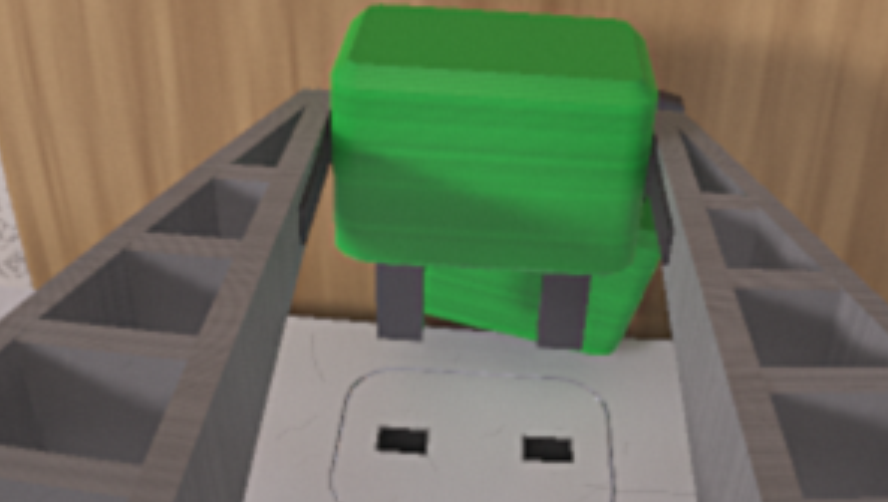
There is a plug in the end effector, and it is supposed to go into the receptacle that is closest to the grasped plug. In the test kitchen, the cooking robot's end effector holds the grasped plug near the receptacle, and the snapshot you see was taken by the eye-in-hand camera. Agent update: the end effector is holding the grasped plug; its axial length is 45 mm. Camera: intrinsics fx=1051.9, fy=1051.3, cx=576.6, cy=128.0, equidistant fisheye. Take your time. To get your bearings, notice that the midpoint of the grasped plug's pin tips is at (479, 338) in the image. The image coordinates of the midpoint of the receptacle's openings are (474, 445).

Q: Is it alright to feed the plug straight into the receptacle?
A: Yes. It's lined up and straight, so push it straight in.
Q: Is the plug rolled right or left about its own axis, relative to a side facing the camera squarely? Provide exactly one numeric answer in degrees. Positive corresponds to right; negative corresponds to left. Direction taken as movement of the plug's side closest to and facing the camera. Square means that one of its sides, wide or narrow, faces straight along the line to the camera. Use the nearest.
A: 0.0
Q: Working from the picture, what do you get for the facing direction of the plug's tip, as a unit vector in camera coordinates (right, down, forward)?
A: [-0.09, 0.88, 0.47]
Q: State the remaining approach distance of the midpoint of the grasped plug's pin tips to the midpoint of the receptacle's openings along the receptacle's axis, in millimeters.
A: 21 mm
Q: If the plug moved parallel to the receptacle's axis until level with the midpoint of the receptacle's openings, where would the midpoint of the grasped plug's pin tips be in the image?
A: (474, 445)
